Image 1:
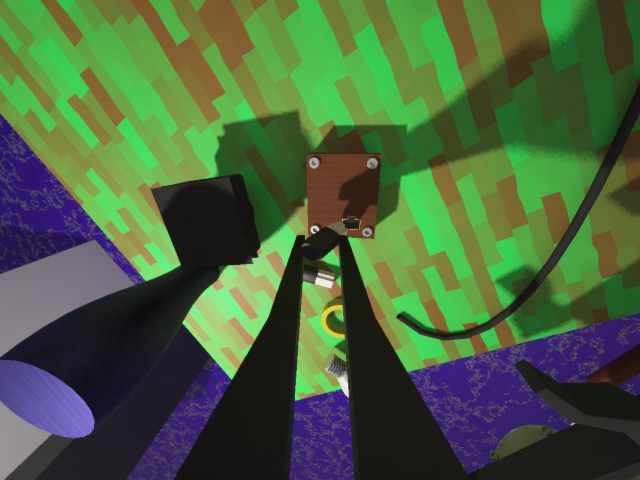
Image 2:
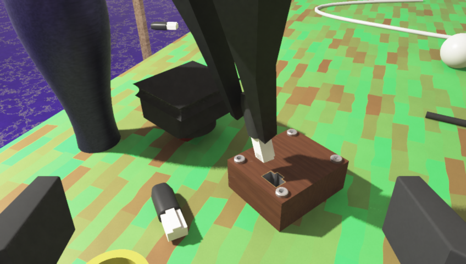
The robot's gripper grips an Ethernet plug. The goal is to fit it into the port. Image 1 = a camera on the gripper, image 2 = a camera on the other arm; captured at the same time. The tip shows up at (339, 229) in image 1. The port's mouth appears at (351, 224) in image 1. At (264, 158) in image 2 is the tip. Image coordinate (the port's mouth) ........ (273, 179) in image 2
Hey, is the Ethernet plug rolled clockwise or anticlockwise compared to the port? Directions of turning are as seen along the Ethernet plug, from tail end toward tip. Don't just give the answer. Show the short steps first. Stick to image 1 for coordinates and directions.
Across its tip, its midline runs from (332, 226) to (347, 233)
Matched to the port, that would run from (331, 228) to (347, 231)
So it's rolled about 16° clockwise
Answer: clockwise
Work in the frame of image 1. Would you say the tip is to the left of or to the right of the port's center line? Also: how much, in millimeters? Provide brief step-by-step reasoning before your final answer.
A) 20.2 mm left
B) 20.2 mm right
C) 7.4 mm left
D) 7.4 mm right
Tip at (339, 229), port at (351, 224)
Gap along the axis ≈ 11.0 mm
Pushed straight in, it lands at (340, 224)
Its miss has a component of 10.4 px to the left
Scale that way ≈ 1.4 px/mm
Offset = 10.4 / 1.4 = 7.4 mm
Answer: C
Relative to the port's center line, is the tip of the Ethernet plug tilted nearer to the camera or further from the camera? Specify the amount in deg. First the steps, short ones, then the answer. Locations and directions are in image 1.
Tip at (339, 229)
30 mm back along its center line: (318, 245)
If it were straight, that would be at (335, 247)
The difference has a component of 1.8 px further from the camera
At about 1.61 px/mm, that's 1.8 / 1.61 = 1.1 mm
Its tail end leans asin(1.1 / 30) = 2° that way, so its tip points nearer to the camera
Answer: nearer, 2°
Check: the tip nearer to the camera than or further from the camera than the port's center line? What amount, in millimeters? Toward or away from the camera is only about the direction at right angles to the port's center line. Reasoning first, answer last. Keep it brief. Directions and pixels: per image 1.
Image 1: tip at (339, 229), port at (351, 224)
Image 2: tip at (264, 158), port at (273, 179)
Let g be the gap along the axis, d the offset away from image 1's camera, and s the offset to the right in image 1
s ≈ -7.4 mm
In image 1 it looks 3.9 mm out along the axis: 0.31 g + 0.95 d + 0.07 s = 3.9
In image 2 it looks 11.6 mm out along the axis: 0.75 g - 0.43 d - 0.51 s = 11.6
Solving: g = 11.0 mm, d = 1.0 mm
Answer: further, 1.0 mm
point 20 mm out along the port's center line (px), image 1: (350, 234)
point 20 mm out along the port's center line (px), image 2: (274, 151)
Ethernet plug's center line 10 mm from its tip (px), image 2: (261, 142)
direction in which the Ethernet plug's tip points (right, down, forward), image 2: [0.24, 0.92, 0.30]
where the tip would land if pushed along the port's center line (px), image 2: (264, 172)
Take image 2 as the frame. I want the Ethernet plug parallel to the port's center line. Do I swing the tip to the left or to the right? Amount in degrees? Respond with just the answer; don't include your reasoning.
left, 14°
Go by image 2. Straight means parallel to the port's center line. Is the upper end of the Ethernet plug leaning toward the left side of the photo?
Yes
